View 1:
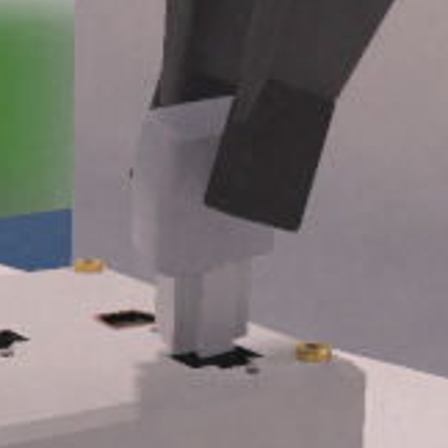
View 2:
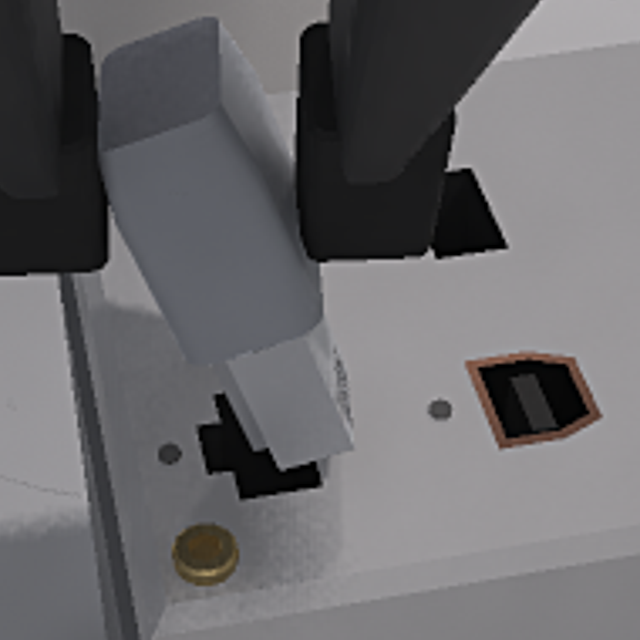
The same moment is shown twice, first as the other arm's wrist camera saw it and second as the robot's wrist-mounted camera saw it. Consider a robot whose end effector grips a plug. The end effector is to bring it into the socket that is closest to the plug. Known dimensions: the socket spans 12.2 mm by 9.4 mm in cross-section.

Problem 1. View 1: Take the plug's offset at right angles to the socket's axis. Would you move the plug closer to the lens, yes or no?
Yes
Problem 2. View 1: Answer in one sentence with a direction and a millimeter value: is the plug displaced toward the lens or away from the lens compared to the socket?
It is displaced 3.6 mm away from the lens.
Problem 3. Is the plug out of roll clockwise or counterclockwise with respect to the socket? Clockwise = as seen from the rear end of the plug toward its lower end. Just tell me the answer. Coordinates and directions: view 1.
clockwise
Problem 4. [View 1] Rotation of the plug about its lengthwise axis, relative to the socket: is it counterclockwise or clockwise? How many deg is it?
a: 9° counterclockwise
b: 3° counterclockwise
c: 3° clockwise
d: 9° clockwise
d
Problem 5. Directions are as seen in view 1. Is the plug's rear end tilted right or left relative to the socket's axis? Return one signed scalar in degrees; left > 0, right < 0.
-1
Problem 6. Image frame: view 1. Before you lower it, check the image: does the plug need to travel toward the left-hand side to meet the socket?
No
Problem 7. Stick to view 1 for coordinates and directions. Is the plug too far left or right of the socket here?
left
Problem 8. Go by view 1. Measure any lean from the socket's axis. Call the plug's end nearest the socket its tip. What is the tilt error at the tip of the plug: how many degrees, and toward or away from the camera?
21° away from the camera
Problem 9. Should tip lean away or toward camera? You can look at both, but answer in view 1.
toward
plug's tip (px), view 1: [200, 334]
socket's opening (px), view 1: [215, 356]
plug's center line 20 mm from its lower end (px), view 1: [205, 216]
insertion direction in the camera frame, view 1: [-0.03, 0.99, 0.10]
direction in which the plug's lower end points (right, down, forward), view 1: [-0.06, 0.89, 0.45]
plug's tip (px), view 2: [314, 416]
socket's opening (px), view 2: [267, 439]
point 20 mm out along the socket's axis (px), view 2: [265, 275]
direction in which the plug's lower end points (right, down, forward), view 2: [0.38, 0.73, 0.56]
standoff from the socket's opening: 2.2 mm
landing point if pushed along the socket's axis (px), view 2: [314, 433]
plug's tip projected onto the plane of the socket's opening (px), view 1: [200, 349]
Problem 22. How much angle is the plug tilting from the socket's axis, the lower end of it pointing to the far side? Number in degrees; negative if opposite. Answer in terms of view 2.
-7
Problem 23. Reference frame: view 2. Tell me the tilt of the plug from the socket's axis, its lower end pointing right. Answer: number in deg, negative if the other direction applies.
20
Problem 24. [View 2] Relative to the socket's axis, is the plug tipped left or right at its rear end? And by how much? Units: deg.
left, 20°
